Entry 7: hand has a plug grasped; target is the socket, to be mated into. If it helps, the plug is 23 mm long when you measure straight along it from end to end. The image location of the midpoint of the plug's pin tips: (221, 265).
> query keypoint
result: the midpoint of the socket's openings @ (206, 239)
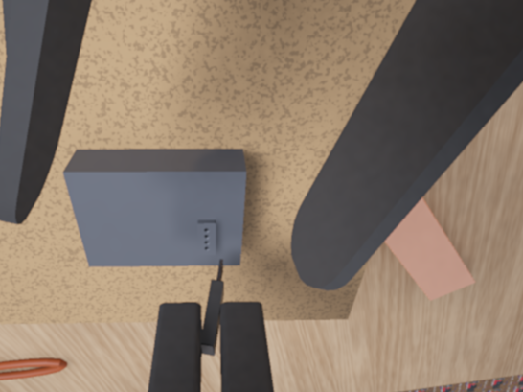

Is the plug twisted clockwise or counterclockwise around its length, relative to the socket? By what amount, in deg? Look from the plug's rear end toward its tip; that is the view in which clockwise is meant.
0°
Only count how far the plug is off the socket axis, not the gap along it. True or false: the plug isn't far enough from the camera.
False
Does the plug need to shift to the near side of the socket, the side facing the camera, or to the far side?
near
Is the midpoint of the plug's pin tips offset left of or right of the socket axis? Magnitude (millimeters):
right, 4.3 mm
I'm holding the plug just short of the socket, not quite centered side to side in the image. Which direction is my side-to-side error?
Rightward.
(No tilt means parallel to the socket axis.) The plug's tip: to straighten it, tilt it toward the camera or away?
Away, by 17°.
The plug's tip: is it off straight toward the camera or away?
Toward, by 17°.
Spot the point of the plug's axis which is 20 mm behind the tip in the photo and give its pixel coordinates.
(209, 339)
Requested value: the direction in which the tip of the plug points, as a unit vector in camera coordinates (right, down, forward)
[0.16, -0.75, 0.65]
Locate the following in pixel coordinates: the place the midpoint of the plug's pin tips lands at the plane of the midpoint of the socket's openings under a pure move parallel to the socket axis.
(221, 254)
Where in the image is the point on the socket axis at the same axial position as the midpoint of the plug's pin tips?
(206, 249)
